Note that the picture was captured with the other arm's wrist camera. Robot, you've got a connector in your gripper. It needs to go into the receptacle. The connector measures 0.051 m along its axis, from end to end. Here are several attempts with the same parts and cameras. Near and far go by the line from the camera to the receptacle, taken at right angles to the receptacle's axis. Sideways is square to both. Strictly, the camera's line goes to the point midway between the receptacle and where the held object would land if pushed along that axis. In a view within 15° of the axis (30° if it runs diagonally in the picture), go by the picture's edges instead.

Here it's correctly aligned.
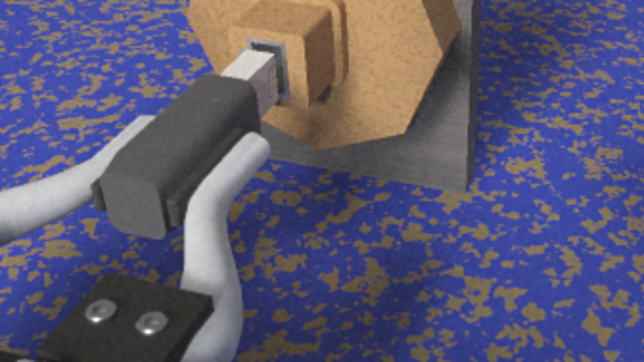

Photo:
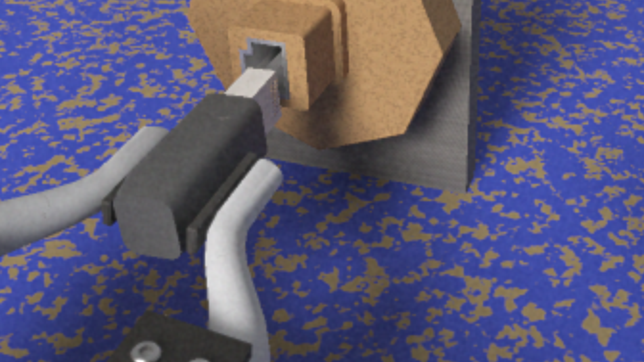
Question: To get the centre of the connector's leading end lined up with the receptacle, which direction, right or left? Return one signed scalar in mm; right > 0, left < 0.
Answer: -3.0

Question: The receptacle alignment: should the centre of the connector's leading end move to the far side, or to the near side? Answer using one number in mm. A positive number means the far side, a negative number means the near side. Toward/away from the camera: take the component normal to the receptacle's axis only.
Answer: -2.9

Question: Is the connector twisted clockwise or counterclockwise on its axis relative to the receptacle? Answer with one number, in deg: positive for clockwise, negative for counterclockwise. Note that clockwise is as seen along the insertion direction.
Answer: -2

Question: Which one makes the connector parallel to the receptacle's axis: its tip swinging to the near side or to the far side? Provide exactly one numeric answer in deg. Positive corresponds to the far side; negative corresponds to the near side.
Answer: -2

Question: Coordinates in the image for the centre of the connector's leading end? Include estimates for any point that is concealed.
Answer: (265, 91)

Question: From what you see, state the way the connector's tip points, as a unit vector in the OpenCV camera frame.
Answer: [0.24, -0.52, 0.82]

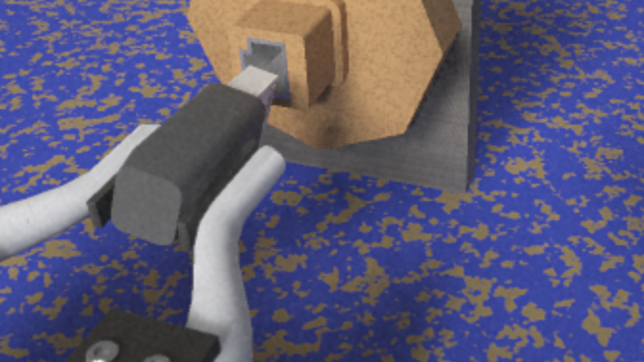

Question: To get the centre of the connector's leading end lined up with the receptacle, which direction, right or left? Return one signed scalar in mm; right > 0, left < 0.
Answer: -2.2

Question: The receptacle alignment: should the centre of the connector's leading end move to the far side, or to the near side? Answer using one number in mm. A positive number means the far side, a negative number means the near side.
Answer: -0.2

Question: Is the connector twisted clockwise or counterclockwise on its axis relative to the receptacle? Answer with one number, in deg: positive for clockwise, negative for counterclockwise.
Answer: 14

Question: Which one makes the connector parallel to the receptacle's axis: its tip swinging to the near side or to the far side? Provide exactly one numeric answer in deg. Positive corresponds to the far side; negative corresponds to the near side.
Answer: -9

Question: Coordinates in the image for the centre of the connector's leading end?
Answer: (259, 93)

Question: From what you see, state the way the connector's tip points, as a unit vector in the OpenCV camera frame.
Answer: [0.18, -0.42, 0.89]

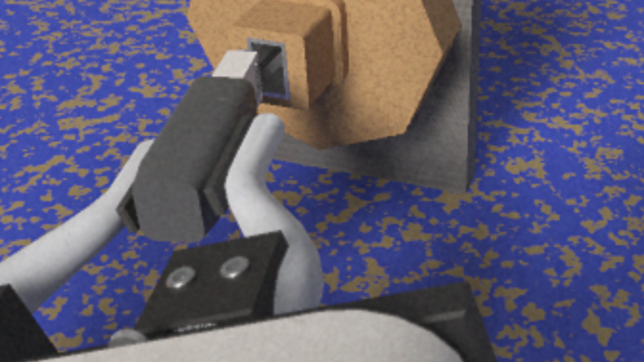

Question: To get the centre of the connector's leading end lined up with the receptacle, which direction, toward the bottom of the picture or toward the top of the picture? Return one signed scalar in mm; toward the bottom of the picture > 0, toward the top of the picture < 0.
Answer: 2.8

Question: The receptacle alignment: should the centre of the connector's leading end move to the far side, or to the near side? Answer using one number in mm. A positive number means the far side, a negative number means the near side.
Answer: -2.7

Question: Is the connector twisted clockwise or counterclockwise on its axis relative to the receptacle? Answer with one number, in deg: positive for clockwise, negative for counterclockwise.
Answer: -1

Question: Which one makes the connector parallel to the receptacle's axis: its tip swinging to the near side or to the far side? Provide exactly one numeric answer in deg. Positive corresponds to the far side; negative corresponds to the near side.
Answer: -8

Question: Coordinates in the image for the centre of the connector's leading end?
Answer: (245, 73)

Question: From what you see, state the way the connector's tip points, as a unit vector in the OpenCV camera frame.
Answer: [0.07, -0.54, 0.84]

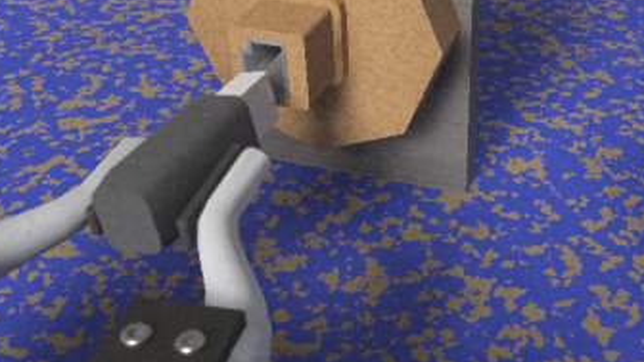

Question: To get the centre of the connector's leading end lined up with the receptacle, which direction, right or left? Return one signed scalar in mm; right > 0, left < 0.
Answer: -2.9

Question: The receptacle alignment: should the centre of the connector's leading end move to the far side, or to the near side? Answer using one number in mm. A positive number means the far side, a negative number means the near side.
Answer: -3.1

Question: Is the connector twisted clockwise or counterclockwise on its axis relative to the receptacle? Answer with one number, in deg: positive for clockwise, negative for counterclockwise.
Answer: -11

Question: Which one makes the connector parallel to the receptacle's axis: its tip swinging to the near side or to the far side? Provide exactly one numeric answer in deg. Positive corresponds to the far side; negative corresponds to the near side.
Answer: -1

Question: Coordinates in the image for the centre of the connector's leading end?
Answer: (261, 95)

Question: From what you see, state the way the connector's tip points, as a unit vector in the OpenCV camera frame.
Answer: [0.28, -0.48, 0.83]
